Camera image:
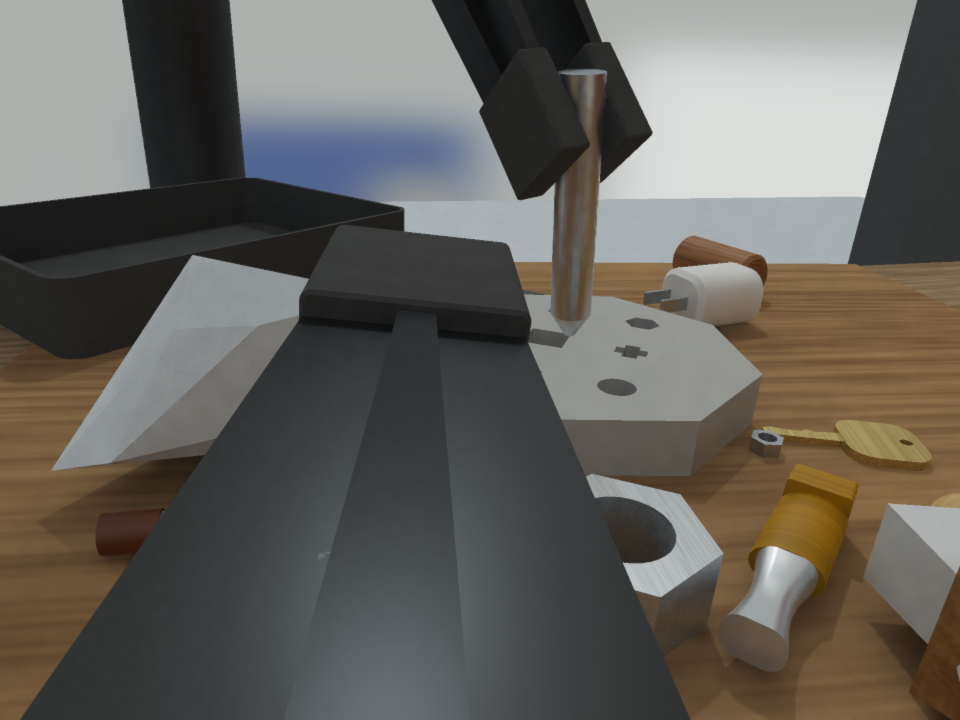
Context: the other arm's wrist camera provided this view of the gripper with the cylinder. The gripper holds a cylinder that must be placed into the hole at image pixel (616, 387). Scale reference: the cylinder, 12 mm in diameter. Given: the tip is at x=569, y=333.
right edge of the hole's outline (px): x=636, y=389
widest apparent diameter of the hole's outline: 40 px
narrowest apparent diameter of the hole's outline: 16 px
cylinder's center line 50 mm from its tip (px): x=577, y=167
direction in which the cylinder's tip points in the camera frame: [0.02, 0.87, 0.49]
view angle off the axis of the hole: 65°
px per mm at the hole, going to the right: 3.1
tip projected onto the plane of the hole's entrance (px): x=562, y=399
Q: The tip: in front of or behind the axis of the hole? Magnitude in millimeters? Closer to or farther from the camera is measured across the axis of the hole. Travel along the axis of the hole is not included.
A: in front, 14 mm
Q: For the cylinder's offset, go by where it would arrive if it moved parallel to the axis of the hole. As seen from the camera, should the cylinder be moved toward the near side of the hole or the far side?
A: far
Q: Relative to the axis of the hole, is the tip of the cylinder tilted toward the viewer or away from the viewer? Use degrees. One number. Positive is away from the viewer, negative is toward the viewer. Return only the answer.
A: +6
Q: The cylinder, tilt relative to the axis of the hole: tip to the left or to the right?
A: right
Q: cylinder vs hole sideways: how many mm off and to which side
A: 17 mm, left
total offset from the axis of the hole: 22 mm
